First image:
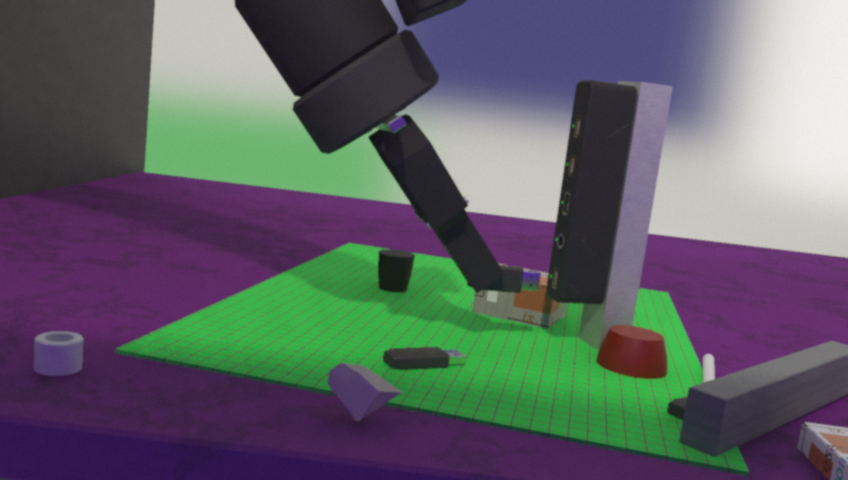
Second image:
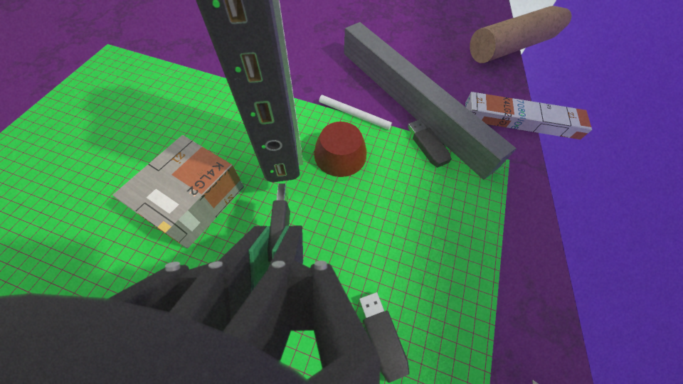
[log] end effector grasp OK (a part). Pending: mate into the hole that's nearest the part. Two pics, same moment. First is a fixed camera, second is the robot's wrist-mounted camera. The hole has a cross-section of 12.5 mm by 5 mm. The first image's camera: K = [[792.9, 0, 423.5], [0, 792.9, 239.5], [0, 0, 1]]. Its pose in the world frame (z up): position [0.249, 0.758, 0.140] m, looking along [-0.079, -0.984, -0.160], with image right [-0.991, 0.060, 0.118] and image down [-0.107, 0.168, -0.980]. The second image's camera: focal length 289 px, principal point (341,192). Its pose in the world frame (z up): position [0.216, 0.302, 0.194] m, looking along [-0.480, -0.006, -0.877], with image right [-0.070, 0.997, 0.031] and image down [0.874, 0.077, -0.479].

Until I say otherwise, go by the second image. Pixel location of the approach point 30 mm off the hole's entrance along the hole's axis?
(284,214)
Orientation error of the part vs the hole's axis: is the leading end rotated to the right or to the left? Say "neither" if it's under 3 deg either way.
right
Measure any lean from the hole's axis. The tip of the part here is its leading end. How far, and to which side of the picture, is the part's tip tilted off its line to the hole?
9° to the right
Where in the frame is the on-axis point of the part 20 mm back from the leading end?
(280,218)
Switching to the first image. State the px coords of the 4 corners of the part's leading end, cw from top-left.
(539,271), (541,272), (538,291), (536,289)
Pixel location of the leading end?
(538,281)
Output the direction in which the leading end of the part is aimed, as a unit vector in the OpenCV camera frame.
[0.98, 0.08, 0.16]
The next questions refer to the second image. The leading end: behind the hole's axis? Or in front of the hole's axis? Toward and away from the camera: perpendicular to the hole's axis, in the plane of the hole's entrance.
behind
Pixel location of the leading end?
(283,188)
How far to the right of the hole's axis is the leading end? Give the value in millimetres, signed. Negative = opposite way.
1
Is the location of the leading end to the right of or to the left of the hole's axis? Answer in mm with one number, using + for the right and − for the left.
1
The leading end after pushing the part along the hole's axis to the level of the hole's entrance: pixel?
(282,172)
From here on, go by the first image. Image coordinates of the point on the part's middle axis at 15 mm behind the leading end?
(516,279)
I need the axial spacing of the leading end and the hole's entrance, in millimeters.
11
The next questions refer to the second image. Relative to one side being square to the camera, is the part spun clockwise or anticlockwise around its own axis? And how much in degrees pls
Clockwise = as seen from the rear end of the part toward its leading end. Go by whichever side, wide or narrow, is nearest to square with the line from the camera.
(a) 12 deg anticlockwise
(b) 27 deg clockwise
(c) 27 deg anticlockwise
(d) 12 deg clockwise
a
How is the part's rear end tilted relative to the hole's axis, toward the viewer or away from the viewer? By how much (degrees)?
1 deg away
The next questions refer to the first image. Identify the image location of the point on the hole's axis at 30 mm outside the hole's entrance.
(512,275)
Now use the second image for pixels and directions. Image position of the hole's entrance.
(280,170)
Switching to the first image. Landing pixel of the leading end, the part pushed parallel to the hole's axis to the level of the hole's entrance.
(554,282)
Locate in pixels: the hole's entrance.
(554,278)
